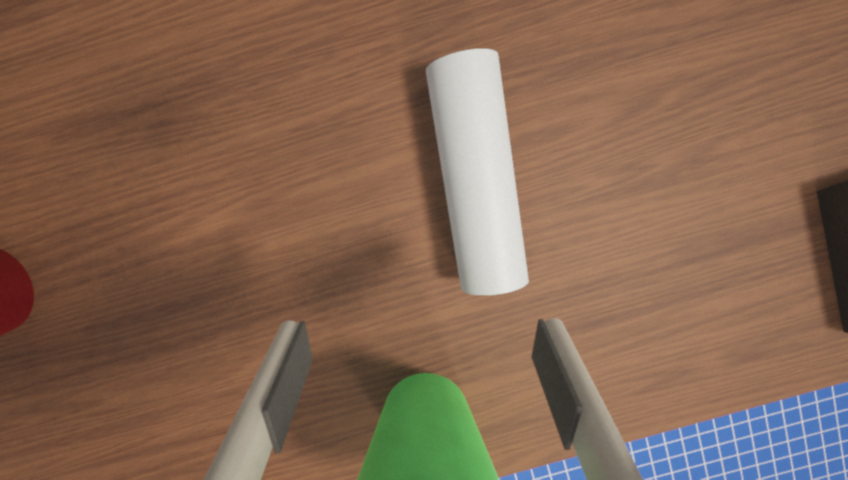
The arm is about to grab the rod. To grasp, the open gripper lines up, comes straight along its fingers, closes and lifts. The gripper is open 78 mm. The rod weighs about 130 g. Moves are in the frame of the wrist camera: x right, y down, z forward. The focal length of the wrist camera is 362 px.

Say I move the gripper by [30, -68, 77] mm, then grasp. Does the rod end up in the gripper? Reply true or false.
true

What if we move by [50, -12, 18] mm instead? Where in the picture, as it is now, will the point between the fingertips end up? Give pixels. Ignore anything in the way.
[548, 297]

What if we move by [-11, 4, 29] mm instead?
[397, 330]
